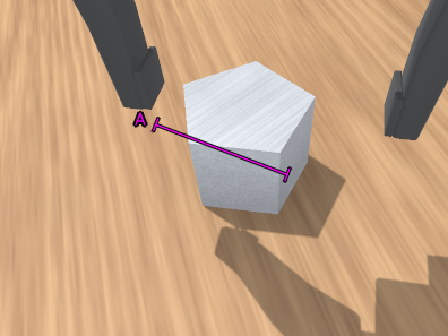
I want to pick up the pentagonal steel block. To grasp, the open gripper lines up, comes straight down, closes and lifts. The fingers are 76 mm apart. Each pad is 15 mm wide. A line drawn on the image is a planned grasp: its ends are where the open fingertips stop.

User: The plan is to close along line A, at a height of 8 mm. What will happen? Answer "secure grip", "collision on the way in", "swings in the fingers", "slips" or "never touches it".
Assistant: collision on the way in
